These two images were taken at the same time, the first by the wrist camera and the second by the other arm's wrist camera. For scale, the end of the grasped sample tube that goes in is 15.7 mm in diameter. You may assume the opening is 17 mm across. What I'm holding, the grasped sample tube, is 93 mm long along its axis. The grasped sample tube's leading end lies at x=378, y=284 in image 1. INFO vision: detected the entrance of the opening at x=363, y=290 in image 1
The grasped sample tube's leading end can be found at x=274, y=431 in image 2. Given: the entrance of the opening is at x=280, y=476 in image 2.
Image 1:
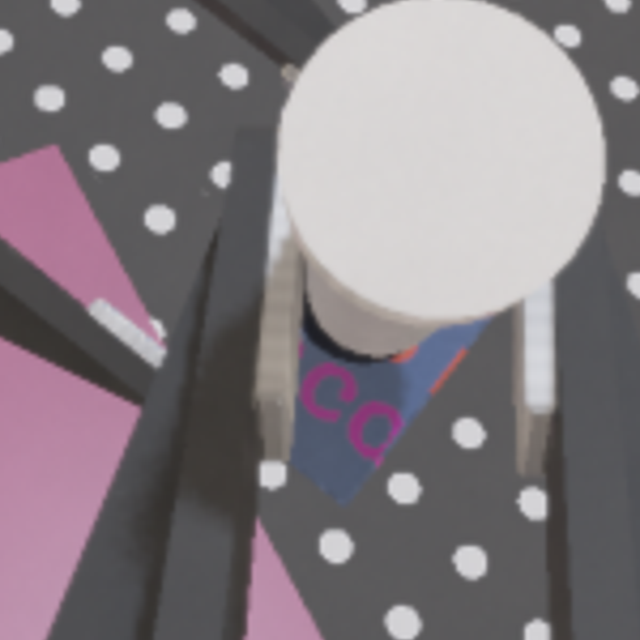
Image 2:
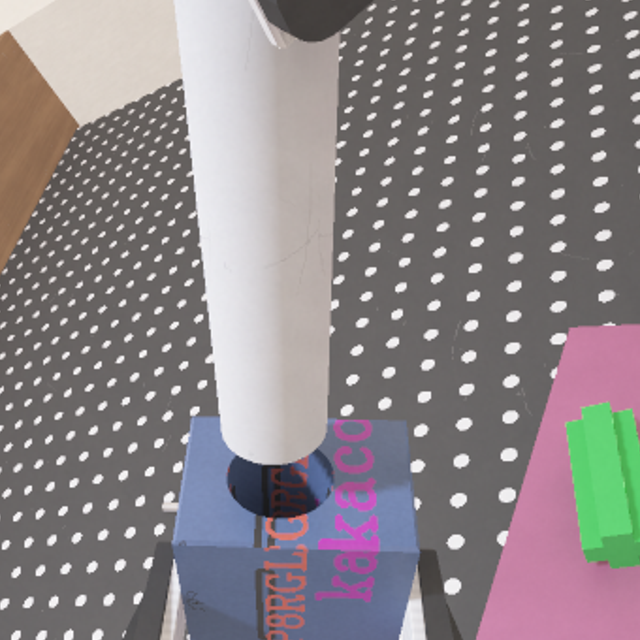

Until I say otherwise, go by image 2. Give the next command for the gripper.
Move the grasped sample tube 1 mm right and 1 mm toward the camera. Then guide it straight in.
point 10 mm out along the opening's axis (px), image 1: x=363, y=283
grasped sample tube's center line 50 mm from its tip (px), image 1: x=402, y=235
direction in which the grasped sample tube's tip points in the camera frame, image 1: [0.01, 0.21, 0.98]
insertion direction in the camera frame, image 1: [0.04, 0.21, 0.98]
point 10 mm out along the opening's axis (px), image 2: x=280, y=431
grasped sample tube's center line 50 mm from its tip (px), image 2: x=260, y=71
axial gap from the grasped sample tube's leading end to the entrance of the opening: 9 mm
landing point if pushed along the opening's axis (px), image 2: x=274, y=469
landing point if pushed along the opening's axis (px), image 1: x=377, y=290
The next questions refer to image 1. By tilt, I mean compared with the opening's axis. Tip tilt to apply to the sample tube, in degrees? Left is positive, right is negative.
-2.1°
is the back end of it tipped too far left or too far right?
right
